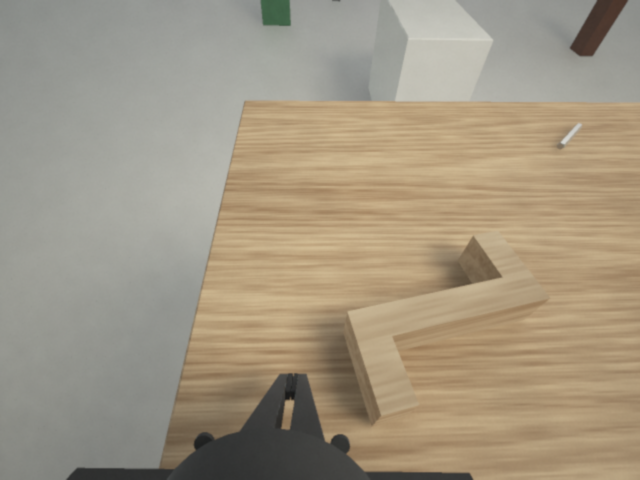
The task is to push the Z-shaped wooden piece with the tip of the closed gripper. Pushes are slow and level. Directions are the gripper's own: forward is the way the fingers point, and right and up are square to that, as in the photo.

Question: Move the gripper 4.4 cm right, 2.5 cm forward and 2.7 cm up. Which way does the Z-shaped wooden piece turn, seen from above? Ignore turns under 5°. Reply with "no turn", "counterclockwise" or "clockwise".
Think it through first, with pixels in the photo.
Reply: The push goes from [293, 377] to [375, 310].
In the photo, it goes mostly right.
The center of mass is at [442, 316]. Projected to the push's height, it's at [448, 308].
The push's line passes above the center of mass.
Pushing right, above the center of mass, turns it clockwise.
Answer: clockwise
